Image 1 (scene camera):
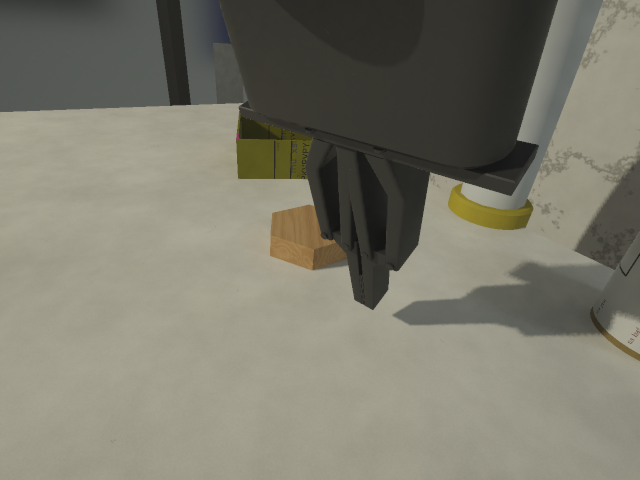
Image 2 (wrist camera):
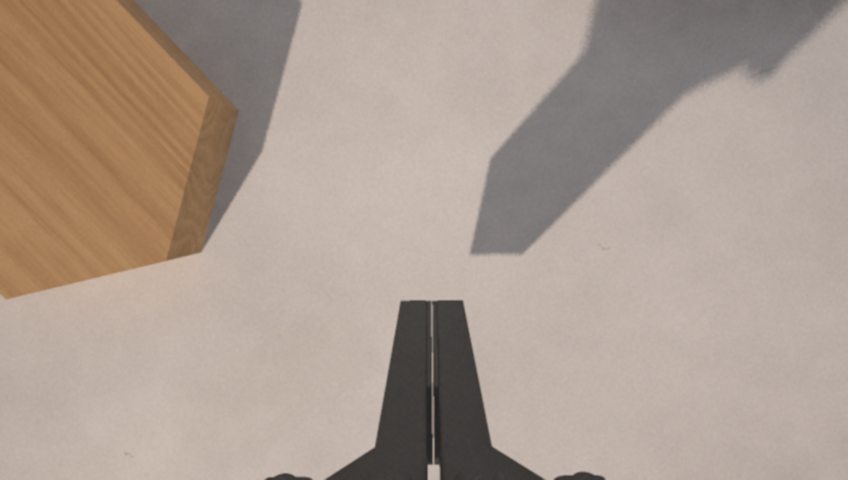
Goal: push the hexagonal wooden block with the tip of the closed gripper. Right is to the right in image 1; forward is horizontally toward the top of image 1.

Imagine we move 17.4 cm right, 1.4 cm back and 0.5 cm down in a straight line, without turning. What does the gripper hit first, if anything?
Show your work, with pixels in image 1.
Path of the gripper's tip: (371, 294) to (633, 329)
Height above the table: 2.3 cm to 1.8 cm
After 16.2 cm, a finger hits the can at (630, 321).
Answer: The can
